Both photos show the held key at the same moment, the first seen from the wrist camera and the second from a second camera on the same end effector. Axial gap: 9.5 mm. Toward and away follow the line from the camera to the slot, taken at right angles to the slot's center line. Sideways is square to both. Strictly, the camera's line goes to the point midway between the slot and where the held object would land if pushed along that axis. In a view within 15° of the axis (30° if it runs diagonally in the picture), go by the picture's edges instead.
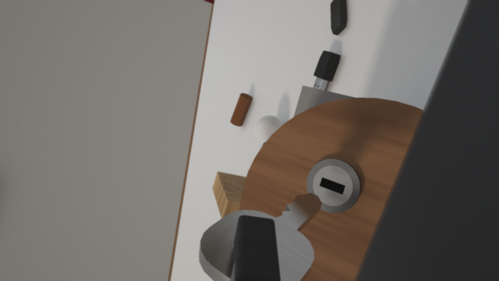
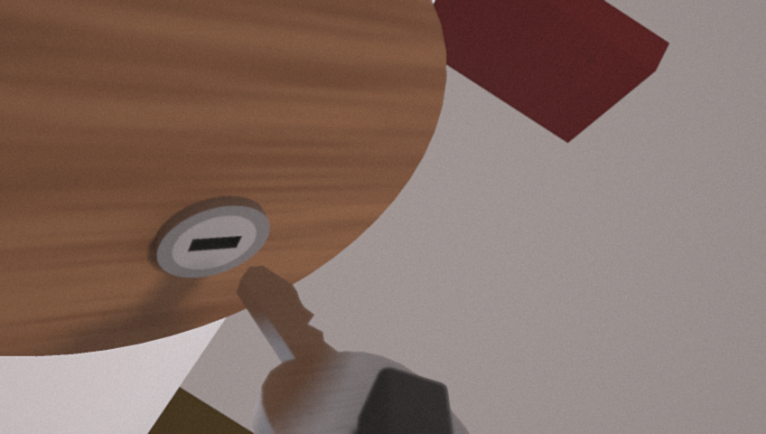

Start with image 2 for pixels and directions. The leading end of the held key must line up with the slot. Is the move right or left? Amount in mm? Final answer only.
left, 4.0 mm
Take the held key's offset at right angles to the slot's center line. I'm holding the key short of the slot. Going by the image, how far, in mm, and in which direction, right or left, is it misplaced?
4.0 mm, right
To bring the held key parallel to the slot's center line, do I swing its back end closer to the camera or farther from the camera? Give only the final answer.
farther
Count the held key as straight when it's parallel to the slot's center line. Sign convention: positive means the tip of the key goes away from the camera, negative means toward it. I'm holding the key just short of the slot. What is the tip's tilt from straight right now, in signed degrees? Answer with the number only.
16
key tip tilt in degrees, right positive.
-9
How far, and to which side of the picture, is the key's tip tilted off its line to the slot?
9° to the left
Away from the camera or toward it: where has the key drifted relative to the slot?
Toward it
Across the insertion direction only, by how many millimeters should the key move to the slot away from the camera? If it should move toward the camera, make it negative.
+2.6 mm
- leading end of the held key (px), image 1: (313, 197)
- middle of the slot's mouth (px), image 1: (332, 185)
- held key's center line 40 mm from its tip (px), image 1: (243, 264)
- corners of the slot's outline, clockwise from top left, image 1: (322, 177), (345, 185), (342, 194), (319, 185)
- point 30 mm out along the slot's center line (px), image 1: (300, 194)
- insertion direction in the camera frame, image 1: [0.50, 0.03, 0.87]
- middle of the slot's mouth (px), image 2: (215, 243)
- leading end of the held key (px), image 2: (254, 273)
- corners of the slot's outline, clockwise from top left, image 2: (192, 238), (242, 235), (236, 247), (187, 251)
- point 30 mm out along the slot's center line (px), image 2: (277, 408)
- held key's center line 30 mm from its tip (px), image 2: (351, 410)
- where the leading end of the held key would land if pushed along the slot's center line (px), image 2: (235, 226)
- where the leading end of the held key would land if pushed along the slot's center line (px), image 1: (322, 194)
